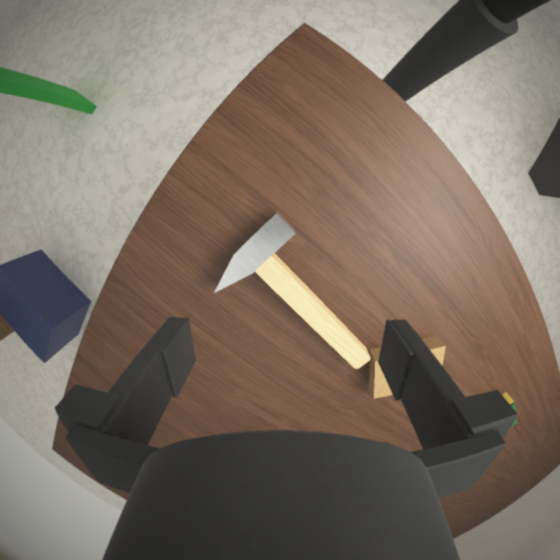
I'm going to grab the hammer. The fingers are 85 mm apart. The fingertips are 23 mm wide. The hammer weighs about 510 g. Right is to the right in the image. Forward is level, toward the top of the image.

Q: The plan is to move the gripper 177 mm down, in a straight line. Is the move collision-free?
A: No
